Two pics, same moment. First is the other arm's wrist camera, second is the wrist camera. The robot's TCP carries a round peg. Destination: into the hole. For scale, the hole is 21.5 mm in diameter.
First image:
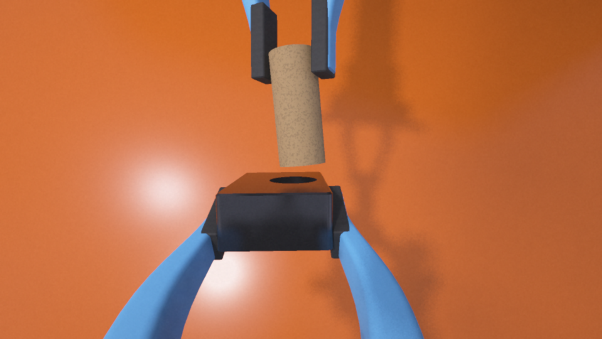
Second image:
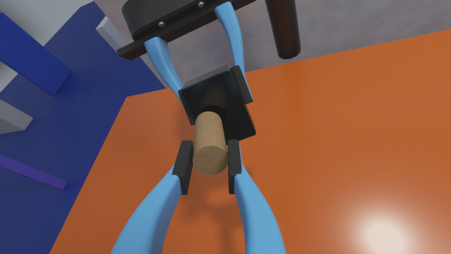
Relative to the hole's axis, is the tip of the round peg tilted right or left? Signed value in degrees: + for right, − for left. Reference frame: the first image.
4
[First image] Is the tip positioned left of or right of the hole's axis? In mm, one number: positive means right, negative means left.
4.3
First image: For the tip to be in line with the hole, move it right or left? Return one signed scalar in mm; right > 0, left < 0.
-4.3
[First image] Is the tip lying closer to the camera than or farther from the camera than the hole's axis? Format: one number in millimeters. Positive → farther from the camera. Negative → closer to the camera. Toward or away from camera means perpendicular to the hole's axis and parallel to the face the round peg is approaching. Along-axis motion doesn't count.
0.5
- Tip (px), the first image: [302, 164]
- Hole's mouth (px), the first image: [293, 179]
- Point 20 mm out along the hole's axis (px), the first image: [292, 135]
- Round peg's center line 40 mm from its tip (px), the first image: [294, 73]
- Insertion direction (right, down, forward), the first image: [0.01, 0.99, 0.12]
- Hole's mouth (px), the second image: [213, 117]
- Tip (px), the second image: [208, 123]
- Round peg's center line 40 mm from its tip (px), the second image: [210, 152]
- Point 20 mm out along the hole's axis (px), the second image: [212, 129]
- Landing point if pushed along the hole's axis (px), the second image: [209, 119]
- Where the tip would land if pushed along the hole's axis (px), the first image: [302, 179]
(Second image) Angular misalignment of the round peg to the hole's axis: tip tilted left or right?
Left
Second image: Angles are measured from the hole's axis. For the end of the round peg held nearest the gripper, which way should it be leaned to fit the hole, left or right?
left
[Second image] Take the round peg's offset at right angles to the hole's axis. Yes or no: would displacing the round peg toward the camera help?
Yes
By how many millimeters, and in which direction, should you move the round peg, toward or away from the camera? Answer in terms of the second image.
2.6 mm toward the camera
